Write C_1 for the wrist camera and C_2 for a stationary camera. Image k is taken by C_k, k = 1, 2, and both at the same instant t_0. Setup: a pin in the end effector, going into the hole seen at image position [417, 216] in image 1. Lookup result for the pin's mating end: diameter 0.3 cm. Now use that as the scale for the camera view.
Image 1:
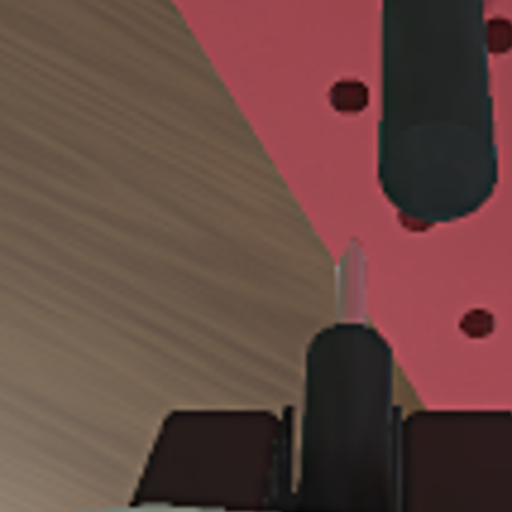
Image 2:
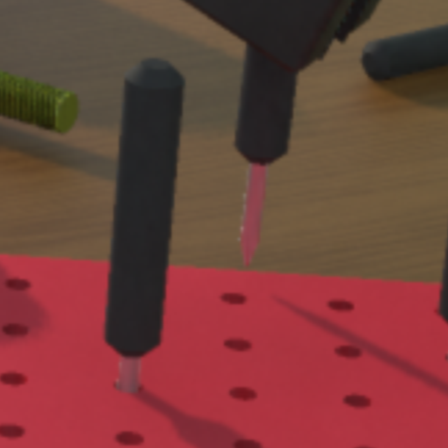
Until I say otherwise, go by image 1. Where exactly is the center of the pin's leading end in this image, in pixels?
(354, 237)
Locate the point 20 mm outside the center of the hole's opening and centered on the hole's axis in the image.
(419, 339)
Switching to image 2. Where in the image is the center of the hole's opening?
(233, 298)
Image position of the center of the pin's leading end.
(246, 266)
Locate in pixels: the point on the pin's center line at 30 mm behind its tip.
(269, 79)
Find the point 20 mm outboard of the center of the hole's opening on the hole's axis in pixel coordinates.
(246, 173)
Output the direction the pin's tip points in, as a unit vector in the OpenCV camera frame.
[-0.09, 0.89, 0.45]
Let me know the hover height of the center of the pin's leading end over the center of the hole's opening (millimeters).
3 mm
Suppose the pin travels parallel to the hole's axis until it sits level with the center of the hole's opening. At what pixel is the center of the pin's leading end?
(244, 281)
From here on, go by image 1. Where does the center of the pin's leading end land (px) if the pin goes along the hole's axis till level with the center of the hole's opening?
(354, 223)
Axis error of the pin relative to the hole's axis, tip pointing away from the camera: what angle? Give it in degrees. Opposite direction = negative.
1
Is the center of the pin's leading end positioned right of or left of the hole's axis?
left
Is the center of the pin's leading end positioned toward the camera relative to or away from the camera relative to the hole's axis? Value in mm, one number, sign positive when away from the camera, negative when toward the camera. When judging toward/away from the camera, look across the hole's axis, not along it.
1
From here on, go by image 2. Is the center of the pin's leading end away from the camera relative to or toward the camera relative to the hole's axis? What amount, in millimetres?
away, 6 mm
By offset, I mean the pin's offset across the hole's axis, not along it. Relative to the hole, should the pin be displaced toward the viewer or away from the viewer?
Toward the viewer
